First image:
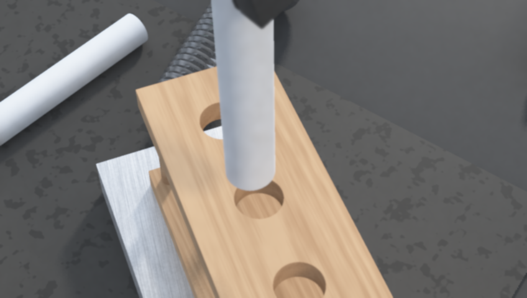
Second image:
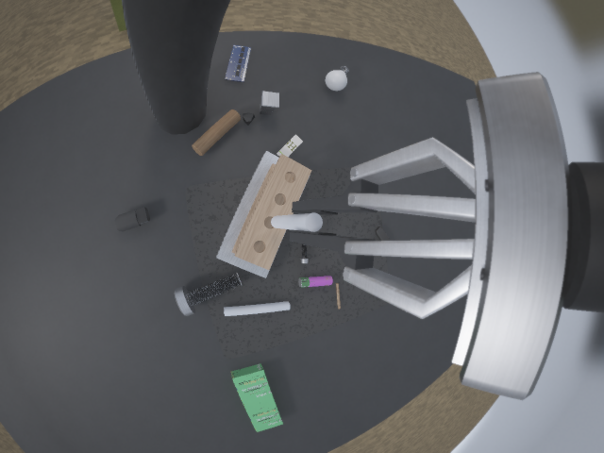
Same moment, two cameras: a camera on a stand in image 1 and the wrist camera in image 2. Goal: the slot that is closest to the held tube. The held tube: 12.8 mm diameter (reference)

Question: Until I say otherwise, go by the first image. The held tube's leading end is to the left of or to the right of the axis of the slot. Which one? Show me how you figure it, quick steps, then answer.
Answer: Tip at (250, 172), slot at (258, 197)
Gap along the axis ≈ 15.7 mm
Pushed straight in, it lands at (250, 205)
Its miss has a component of 8.2 px left
Scale that way ≈ 3.69 px/mm
Offset = 8.2 / 3.69 = 2.2 mm
Final answer: left
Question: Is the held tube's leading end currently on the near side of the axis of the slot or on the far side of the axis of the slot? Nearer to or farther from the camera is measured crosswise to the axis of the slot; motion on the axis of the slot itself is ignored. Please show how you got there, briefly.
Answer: The first image: tip at (250, 172), slot at (258, 197)
The second image: tip at (276, 222), slot at (270, 222)
Let g be the gap along the axis, d the offset away from the first image's camera, and s the offset to the right in the first image
s ≈ -2.2 mm
In the first image it looks 6.5 mm out along the axis: 0.55 g + 0.83 d + 0.01 s = 6.5
In the second image it looks 7.0 mm out along the axis: 0.24 g - 0.76 d - 0.6 s = 7.0
Solving: g = 15.7 mm, d = -2.5 mm
Final answer: near side
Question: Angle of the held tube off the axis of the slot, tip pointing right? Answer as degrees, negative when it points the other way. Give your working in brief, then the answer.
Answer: Tip at (250, 172)
50 mm back along its center line: (243, 36)
If it were straight, that would be at (249, 39)
The difference has a component of 5.5 px left
At about 4.63 px/mm, that's 5.5 / 4.63 = 1.2 mm
Its rear end leans asin(1.2 / 50) = 1° that way, so its tip points right
Final answer: 1
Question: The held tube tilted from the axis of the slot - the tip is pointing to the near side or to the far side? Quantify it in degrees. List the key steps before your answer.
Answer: If it were straight, the held tube would be seen about 35° from end-on
It's seen about 36° from end-on
Its rear end leans 36 - 35 = 1° to the far side, so its tip points to the near side
Final answer: 1° to the near side
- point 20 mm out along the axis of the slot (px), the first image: (259, 154)
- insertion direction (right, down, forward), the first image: [0.00, 0.59, 0.80]
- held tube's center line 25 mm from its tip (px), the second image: (283, 222)
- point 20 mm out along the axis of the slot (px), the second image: (274, 222)
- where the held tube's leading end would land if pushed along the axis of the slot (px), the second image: (273, 222)
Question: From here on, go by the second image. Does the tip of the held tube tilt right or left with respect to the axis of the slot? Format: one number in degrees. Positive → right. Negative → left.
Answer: 0
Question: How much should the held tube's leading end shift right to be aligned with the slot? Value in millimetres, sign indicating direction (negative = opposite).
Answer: -3.3
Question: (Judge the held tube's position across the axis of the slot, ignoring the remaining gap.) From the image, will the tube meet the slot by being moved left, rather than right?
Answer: Yes
